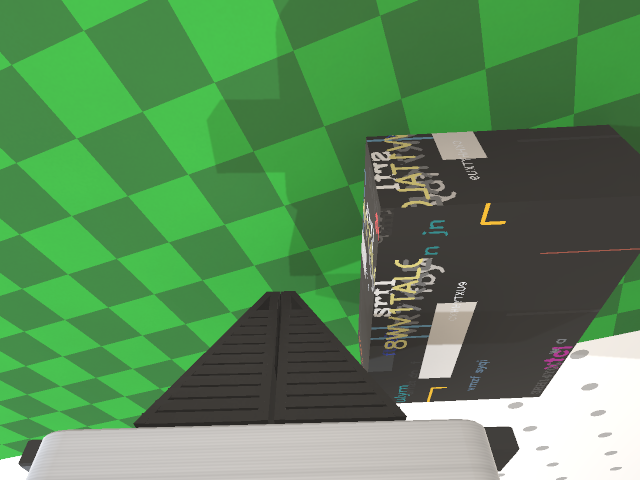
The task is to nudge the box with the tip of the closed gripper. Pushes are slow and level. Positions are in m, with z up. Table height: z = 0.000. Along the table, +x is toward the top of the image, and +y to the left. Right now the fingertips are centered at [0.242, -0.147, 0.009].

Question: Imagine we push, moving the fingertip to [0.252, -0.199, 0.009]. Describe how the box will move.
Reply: It slides along with almost no turn.

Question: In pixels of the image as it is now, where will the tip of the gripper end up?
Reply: [441, 279]

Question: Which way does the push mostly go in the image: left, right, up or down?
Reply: right

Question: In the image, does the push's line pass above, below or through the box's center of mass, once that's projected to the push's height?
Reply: Through it

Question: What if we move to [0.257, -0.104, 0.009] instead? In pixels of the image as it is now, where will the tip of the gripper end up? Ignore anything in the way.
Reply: [137, 274]
